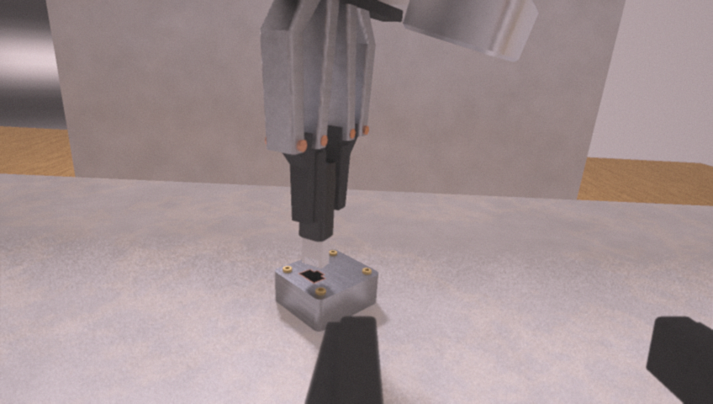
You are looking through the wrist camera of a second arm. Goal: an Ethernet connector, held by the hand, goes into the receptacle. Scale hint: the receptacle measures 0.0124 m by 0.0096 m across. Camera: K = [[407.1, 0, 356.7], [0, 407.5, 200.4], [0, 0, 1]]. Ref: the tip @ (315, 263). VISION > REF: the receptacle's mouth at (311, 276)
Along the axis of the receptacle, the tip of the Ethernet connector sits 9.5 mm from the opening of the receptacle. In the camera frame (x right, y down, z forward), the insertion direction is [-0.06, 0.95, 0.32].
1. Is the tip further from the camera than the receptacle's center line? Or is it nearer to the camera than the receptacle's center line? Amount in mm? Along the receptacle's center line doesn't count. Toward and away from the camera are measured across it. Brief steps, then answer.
Tip at (315, 263), receptacle at (311, 276)
Gap along the axis ≈ 9.5 mm
Pushed straight in, it lands at (314, 280)
Its miss has a component of 4.0 px nearer to the camera
Scale that way ≈ 0.99 px/mm
Offset = 4.0 / 0.99 = 4.0 mm
=> nearer, 4.0 mm
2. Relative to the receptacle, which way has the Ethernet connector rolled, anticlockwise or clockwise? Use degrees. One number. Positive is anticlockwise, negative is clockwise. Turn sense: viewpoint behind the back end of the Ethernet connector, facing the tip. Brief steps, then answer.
Across its tip, its midline runs from (305, 260) to (325, 266)
Matched to the receptacle, that would run from (308, 258) to (322, 267)
So it's rolled about 18° anticlockwise
=> +18
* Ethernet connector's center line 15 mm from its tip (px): (316, 235)
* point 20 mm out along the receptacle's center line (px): (312, 240)
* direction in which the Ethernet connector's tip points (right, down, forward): [-0.06, 0.94, 0.32]
